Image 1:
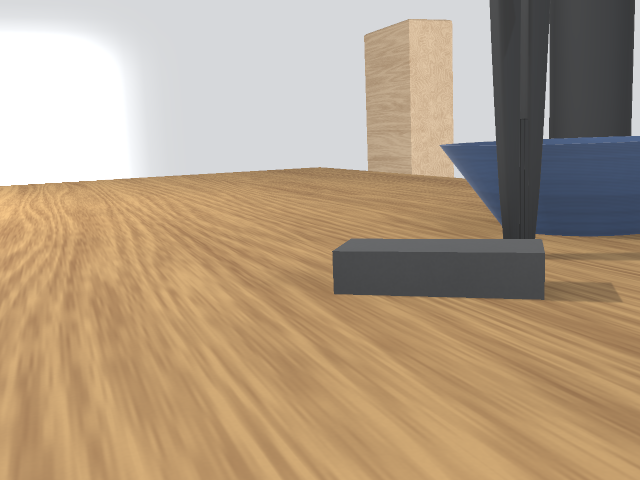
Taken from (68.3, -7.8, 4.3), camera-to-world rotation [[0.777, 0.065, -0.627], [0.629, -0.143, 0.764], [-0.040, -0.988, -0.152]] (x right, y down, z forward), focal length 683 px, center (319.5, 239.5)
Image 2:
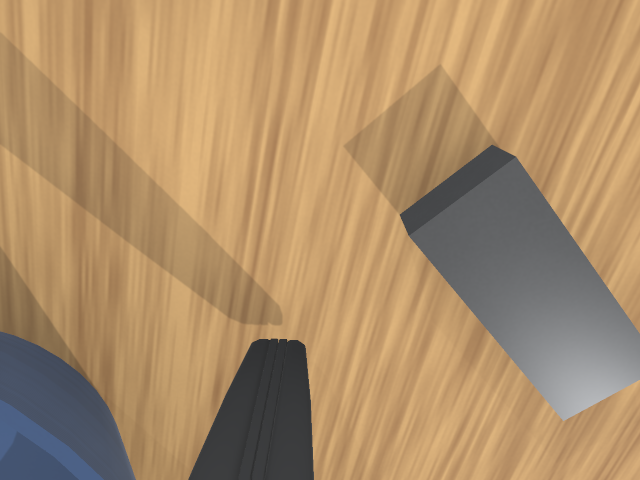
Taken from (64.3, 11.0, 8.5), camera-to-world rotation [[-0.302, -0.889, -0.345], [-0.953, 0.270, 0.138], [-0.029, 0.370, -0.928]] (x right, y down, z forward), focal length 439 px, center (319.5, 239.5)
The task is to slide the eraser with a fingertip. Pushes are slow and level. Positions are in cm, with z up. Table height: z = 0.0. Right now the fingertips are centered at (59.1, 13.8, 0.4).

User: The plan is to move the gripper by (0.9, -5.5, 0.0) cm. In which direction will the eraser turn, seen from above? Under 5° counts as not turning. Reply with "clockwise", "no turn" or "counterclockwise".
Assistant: clockwise
